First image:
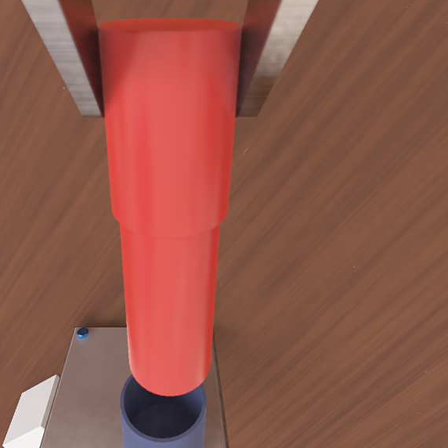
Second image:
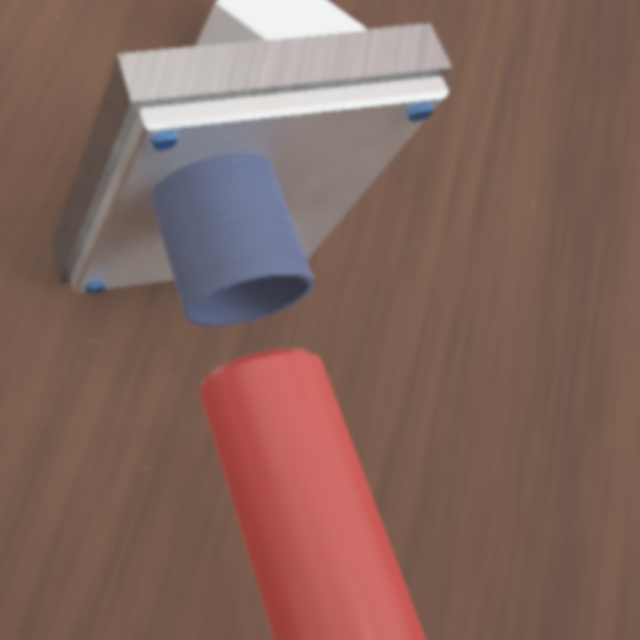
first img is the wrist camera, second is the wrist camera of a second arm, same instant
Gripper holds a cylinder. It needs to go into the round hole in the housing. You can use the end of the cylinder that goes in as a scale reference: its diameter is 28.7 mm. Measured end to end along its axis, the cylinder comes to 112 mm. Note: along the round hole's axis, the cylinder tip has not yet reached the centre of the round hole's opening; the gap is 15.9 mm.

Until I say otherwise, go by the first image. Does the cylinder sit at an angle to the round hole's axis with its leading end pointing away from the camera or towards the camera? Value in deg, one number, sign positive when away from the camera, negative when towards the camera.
2

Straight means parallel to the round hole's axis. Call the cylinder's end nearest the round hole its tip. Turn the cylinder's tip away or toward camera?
toward

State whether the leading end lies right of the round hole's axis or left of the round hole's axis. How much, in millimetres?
2 mm right

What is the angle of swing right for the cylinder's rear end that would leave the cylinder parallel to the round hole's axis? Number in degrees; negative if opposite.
0

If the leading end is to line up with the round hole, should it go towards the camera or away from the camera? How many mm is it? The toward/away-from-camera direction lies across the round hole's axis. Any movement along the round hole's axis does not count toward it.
2 mm towards

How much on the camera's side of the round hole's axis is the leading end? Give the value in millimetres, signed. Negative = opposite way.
-2

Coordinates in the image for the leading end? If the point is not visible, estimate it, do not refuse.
[170, 360]

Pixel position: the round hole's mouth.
[163, 397]

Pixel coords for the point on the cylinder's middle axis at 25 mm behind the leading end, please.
[170, 308]

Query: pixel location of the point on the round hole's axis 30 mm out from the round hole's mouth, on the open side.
[162, 336]

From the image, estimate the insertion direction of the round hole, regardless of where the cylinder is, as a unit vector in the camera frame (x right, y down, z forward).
[0.00, 0.92, 0.40]

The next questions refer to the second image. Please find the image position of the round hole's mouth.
[249, 300]

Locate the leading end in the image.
[256, 369]

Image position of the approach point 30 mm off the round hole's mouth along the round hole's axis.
[289, 425]

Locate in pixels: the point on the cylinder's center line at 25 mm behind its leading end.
[293, 477]

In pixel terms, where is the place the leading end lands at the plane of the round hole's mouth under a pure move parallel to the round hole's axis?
[236, 305]

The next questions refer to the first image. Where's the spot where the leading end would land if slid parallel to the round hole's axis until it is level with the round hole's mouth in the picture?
[170, 391]

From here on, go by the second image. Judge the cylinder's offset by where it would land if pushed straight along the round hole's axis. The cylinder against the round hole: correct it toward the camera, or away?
toward the camera
